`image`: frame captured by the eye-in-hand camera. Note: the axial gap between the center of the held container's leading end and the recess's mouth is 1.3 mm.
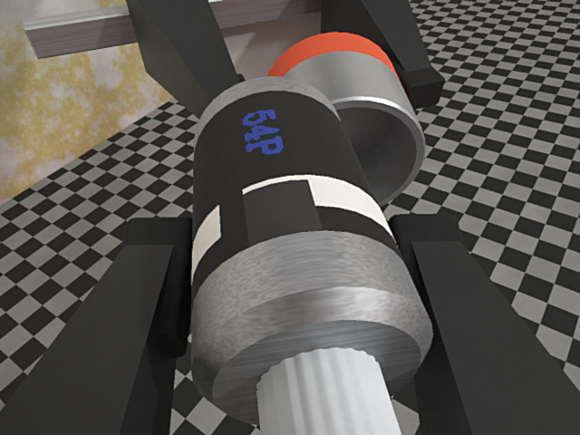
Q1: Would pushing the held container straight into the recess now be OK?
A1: Not yet. Tilt the held container's rear end 4° left and 5° to the far side, pivoting on its leading end. Move the held container 13.2 mm right and 10.8 mm to the far side. Then guide it straight in.
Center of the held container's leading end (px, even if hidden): [268, 140]
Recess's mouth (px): [346, 166]
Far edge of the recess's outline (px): [351, 211]
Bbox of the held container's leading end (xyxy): [206, 82, 327, 187]
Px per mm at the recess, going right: 5.2
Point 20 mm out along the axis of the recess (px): [368, 248]
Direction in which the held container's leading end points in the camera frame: [-0.15, -0.67, 0.72]
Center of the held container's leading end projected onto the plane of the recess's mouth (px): [267, 135]
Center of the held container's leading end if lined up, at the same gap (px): [348, 171]
